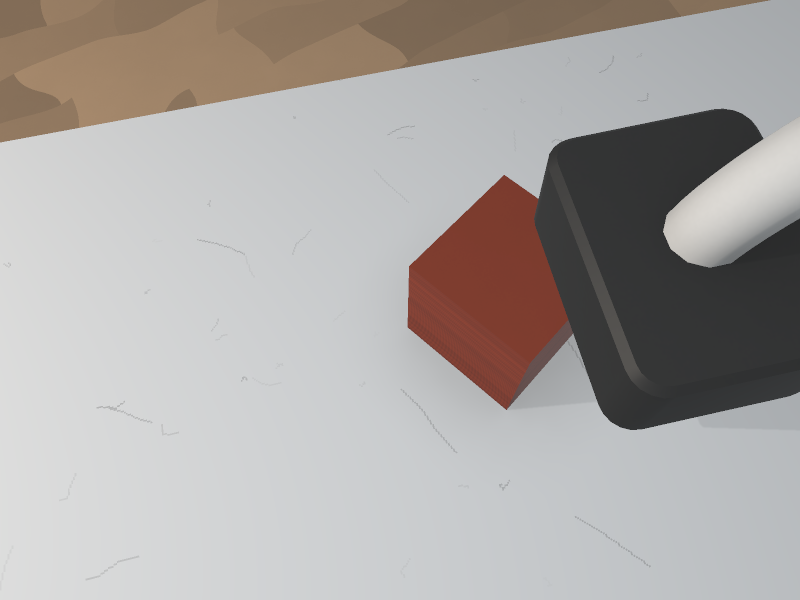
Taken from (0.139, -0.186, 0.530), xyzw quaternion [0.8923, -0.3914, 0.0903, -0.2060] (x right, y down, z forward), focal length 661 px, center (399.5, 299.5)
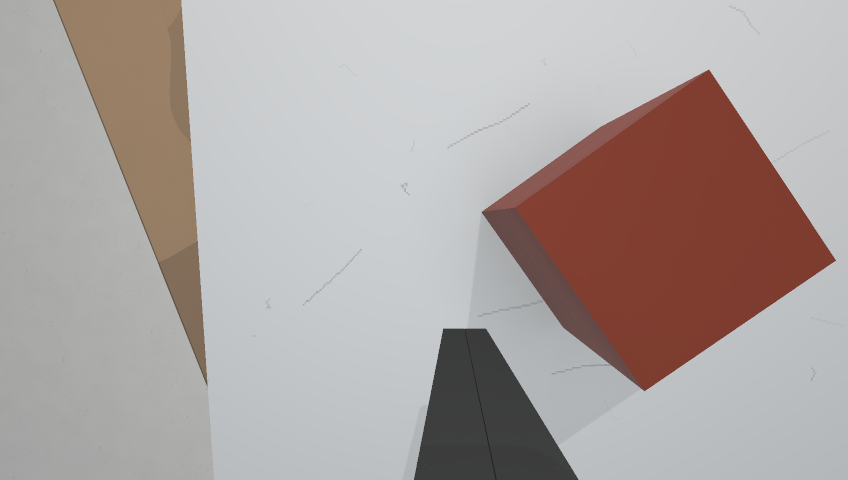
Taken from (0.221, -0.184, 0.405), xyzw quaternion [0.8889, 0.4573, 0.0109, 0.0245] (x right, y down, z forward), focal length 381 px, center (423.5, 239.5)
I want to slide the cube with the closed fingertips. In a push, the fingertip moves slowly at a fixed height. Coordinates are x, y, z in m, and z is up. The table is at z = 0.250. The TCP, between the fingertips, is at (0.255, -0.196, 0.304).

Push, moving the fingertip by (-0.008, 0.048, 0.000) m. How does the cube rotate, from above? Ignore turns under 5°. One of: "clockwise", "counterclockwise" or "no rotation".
clockwise

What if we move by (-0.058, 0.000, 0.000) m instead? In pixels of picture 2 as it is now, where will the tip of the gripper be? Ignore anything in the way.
(334, 172)

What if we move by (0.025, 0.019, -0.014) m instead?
(558, 364)
